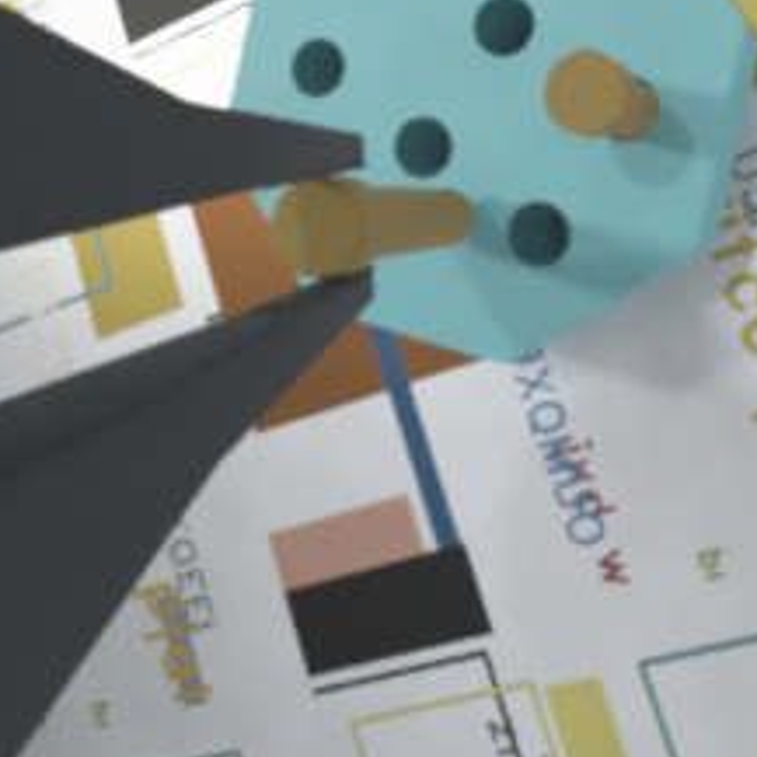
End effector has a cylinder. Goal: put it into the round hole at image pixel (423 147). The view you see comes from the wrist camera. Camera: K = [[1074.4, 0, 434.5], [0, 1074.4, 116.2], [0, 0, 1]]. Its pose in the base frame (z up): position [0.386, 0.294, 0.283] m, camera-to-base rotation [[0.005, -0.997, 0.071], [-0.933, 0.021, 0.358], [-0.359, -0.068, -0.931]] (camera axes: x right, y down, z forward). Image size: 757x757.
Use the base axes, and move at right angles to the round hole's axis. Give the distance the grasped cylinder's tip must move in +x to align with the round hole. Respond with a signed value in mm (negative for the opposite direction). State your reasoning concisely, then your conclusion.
Move down in the image ≈ -16.4 mm, along [-1.00, 0.03, 0.00]
Move away from the camera ≈ 9.6 mm, along [0.03, 1.00, 0.00]
x: -16.4 × -1.0 + 9.6 × 0.03 = 16.7 mm
So: 16.7

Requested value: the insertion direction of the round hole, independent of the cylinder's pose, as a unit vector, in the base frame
[0.00, 0.00, -1.00]

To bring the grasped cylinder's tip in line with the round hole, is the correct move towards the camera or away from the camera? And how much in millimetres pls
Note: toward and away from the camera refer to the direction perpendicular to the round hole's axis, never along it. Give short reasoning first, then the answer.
Tip at (447, 217), round hole at (423, 147)
Gap along the axis ≈ 7.0 mm
Pushed straight in, it lands at (458, 216)
Its miss has a component of 37.4 px towards the camera
Scale that way ≈ 3.88 px/mm
Offset = 37.4 / 3.88 = 9.6 mm
So: away, 9.6 mm

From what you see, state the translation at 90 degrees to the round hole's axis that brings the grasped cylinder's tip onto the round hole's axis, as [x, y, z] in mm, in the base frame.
[16.7, 9.1, 0.0]

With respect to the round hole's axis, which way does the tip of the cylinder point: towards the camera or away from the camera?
away

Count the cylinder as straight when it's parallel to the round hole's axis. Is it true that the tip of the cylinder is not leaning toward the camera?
Yes
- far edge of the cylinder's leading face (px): (428, 216)
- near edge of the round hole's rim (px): (452, 148)
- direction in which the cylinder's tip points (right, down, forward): [0.28, 0.07, 0.96]
